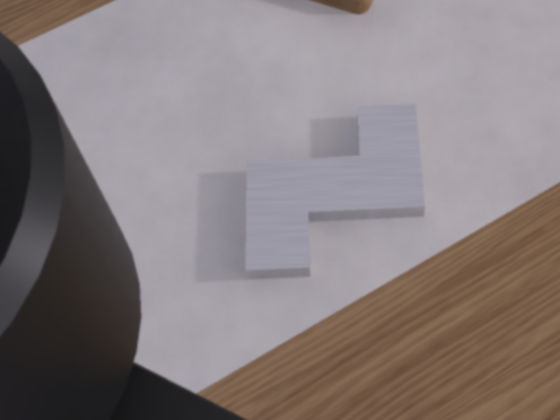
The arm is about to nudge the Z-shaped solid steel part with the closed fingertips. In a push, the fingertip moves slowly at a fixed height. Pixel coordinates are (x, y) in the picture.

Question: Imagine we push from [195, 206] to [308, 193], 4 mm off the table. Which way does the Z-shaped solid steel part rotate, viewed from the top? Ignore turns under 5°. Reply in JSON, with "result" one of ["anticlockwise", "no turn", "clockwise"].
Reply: {"result": "no turn"}
